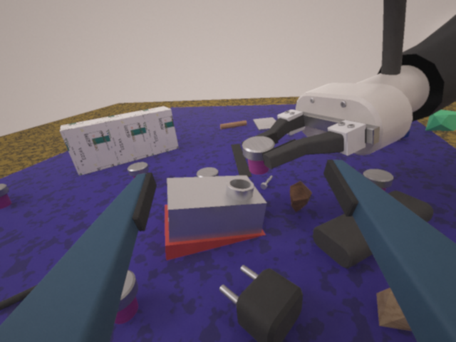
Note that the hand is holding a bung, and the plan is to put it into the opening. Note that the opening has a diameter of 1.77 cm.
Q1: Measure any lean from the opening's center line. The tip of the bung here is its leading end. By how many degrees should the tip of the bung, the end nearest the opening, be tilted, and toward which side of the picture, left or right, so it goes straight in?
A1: 9° to the left
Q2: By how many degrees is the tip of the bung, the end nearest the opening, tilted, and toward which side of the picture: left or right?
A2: 9° to the right
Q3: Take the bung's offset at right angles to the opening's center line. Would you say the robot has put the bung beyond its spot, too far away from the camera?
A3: Yes
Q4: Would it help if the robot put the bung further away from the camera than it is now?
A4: No
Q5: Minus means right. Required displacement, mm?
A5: 13.5 mm
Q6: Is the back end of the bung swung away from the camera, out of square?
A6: No
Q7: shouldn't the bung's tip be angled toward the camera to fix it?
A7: yes
